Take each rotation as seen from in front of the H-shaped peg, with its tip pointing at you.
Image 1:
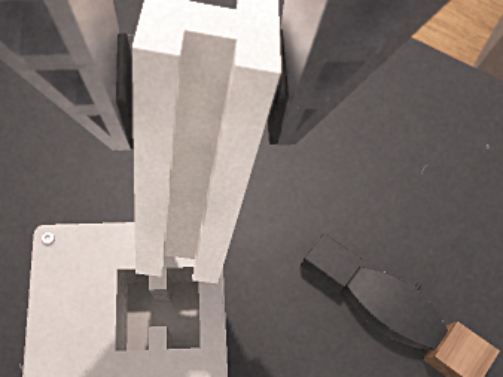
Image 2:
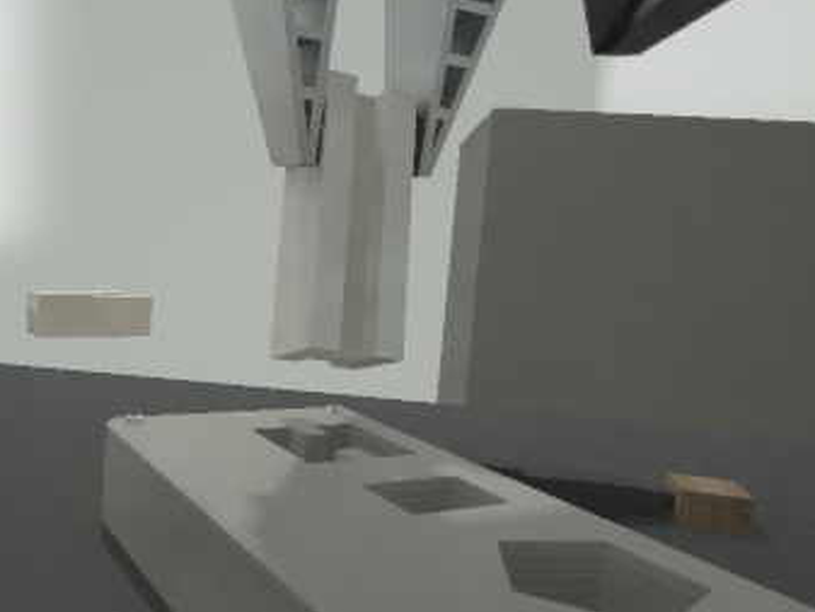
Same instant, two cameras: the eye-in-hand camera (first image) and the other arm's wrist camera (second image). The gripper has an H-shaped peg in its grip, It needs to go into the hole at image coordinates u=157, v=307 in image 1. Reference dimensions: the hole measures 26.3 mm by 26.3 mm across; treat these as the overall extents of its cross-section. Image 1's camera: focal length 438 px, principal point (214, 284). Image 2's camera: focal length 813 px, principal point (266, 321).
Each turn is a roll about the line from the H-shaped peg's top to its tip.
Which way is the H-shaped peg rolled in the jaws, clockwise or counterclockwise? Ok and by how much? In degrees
counterclockwise, 5.3 degrees
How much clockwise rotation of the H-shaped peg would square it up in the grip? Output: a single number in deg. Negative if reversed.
+5.3
